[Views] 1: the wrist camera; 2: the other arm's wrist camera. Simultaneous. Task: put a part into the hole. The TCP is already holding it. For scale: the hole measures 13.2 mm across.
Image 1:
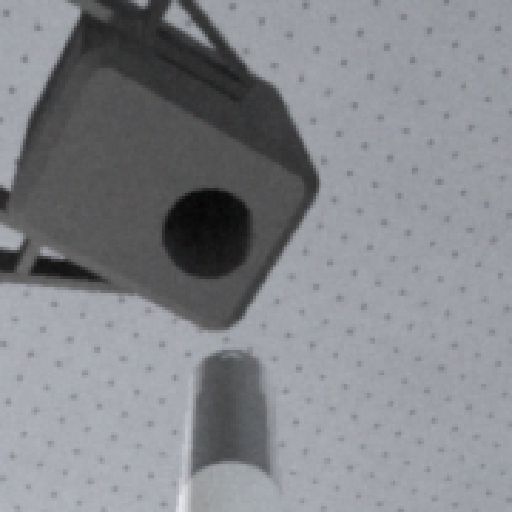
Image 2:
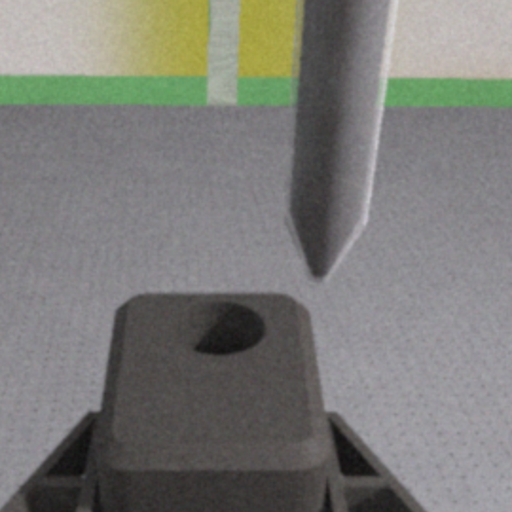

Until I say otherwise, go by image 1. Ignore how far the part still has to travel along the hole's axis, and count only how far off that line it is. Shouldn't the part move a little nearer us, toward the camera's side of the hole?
Yes
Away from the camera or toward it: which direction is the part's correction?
Toward the camera.
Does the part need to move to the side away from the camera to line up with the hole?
No
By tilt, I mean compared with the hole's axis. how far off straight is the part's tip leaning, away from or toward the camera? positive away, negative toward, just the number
+3.3°
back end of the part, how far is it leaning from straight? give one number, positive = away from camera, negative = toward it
-3.3°
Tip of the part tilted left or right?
Right
